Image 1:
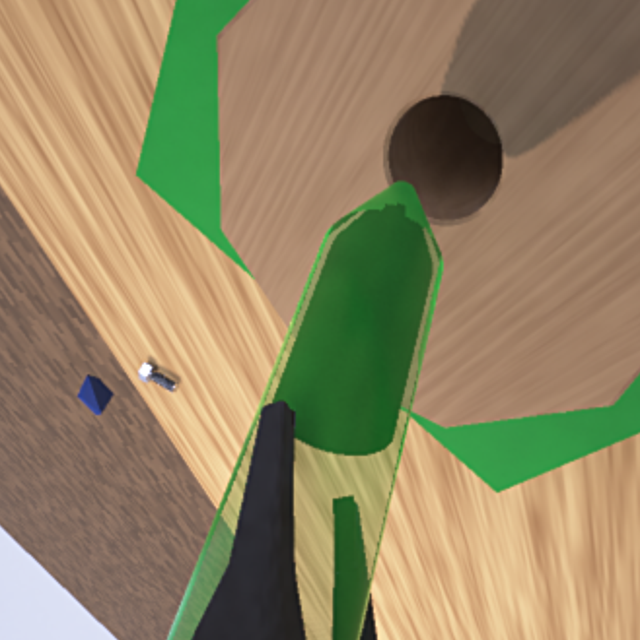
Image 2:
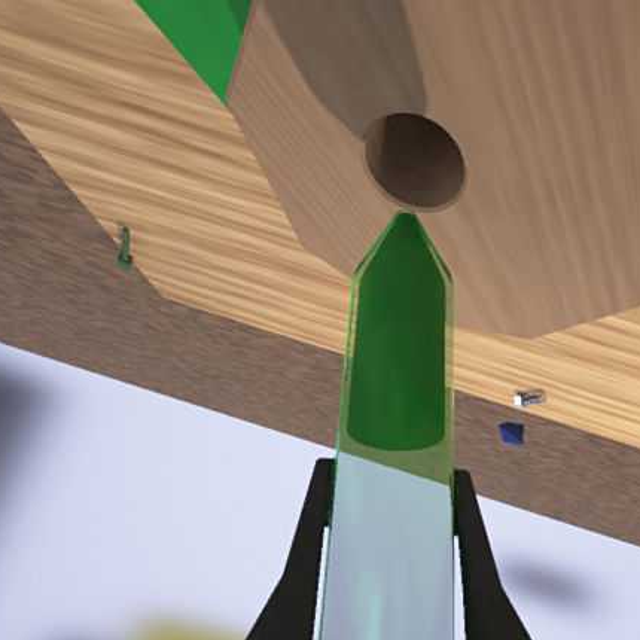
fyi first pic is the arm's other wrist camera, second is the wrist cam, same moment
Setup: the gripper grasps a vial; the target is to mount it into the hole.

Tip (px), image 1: (401, 194)
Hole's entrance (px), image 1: (441, 163)
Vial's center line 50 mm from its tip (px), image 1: (352, 356)
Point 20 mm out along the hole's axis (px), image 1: (408, 199)
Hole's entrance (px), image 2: (413, 168)
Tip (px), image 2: (405, 219)
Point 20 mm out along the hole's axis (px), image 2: (391, 228)
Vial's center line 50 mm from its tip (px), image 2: (398, 374)
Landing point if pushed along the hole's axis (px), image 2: (416, 187)
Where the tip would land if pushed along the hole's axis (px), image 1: (419, 175)
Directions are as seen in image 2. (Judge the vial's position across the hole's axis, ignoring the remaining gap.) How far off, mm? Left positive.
-2.7 mm
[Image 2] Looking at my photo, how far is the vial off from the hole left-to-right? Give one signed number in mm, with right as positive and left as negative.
+2.7 mm
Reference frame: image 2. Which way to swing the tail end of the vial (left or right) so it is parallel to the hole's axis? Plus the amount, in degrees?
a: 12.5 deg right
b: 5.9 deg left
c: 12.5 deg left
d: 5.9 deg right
c
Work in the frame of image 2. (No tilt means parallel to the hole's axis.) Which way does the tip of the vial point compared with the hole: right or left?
Left
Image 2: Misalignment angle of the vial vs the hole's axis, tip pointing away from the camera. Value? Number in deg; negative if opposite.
11.2
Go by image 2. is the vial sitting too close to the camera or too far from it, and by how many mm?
too far from the camera, 5.7 mm
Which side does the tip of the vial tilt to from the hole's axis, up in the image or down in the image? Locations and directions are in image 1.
Up
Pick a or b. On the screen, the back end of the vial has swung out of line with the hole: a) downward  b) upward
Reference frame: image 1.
a
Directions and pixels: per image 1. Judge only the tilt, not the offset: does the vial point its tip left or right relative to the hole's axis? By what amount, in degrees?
Left, 13.4 deg
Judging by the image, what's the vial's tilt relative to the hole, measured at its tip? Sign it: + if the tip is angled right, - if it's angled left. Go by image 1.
-13.4°
